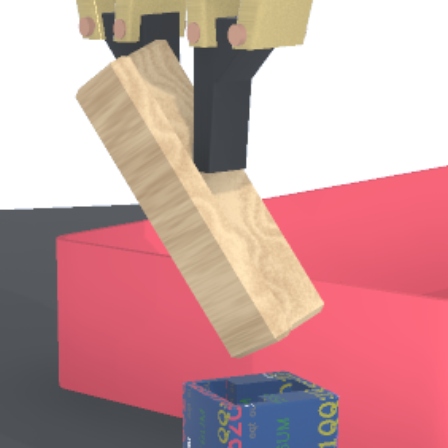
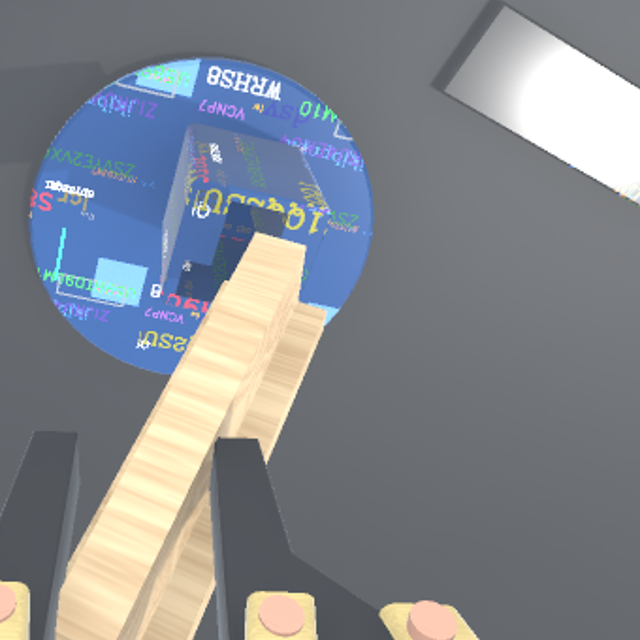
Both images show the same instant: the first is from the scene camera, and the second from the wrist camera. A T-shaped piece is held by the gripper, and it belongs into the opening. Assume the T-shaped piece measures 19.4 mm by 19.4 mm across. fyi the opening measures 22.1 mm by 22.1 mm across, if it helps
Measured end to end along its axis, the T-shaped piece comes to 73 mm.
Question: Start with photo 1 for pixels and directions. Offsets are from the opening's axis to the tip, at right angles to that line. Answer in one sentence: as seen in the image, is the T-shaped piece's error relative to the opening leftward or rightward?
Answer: Its error is rightward.
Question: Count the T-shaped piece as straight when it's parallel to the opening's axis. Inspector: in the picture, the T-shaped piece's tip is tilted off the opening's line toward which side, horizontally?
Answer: Right
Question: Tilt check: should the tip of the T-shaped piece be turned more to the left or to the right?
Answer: left
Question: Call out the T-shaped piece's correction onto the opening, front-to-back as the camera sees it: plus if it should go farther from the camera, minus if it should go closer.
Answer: +1 mm
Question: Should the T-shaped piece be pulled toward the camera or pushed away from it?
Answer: pushed
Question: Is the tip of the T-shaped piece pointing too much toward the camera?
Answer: Yes
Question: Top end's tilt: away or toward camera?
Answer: away
